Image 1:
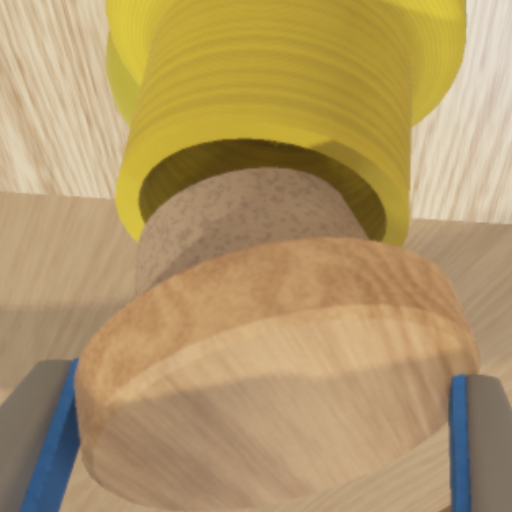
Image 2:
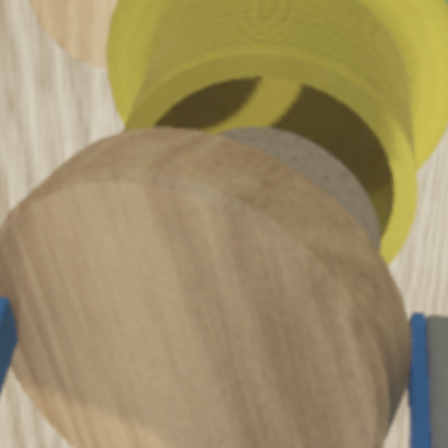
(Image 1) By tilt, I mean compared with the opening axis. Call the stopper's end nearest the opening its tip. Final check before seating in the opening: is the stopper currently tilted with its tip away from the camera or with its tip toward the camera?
It is tilted with its tip 4° away from the camera.
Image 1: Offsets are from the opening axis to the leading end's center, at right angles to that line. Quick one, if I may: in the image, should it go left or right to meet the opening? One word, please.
right
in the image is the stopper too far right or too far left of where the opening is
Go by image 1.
too far left
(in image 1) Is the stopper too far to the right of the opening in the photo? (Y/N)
N
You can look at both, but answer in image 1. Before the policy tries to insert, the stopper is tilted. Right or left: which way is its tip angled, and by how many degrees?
Left, 18 degrees
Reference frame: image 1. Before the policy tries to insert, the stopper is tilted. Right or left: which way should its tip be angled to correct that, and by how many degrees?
Right, 18 degrees
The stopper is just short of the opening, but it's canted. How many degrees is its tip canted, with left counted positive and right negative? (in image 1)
+18°
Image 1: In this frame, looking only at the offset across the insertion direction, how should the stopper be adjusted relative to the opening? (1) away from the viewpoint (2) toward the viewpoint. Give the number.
1
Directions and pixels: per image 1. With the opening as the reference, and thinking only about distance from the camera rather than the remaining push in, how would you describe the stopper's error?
Closer to the camera than the target
